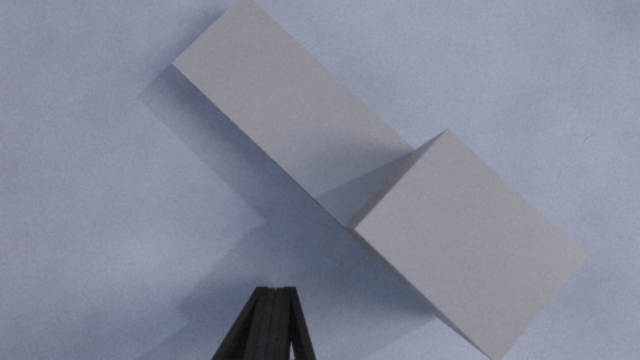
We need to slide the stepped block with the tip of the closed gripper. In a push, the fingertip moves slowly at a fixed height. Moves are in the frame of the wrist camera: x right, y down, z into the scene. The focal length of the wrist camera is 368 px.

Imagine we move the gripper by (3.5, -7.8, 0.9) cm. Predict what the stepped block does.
It slides, and turns clockwise by about 45° (seen from above).
